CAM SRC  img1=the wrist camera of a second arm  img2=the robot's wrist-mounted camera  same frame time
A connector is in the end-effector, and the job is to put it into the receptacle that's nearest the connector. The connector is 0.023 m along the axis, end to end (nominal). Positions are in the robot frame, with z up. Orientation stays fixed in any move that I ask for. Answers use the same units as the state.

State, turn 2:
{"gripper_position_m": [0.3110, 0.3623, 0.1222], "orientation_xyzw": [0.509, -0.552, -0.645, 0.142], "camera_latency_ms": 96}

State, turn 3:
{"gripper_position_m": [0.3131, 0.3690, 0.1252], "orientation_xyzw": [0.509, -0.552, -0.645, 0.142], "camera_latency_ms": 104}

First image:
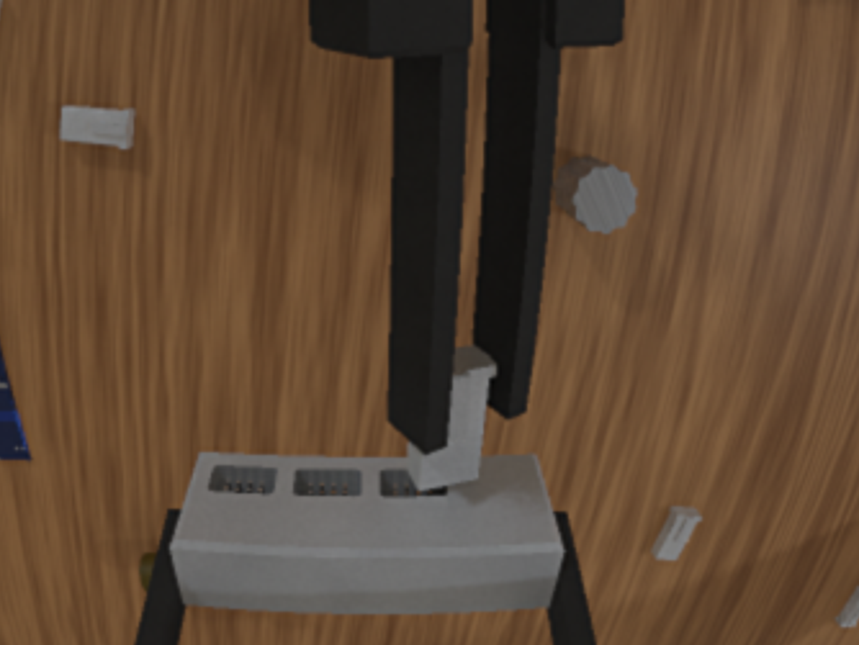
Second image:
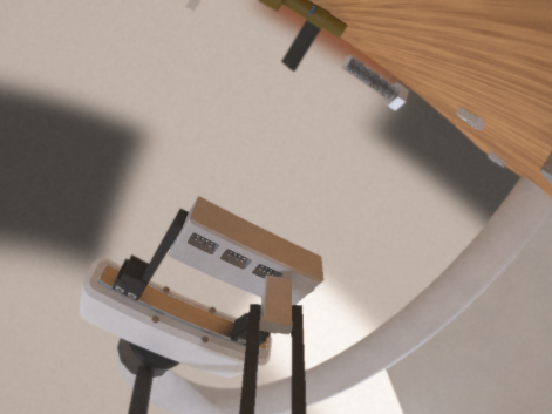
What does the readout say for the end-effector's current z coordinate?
0.1252
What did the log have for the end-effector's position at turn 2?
[0.3110, 0.3623, 0.1222]
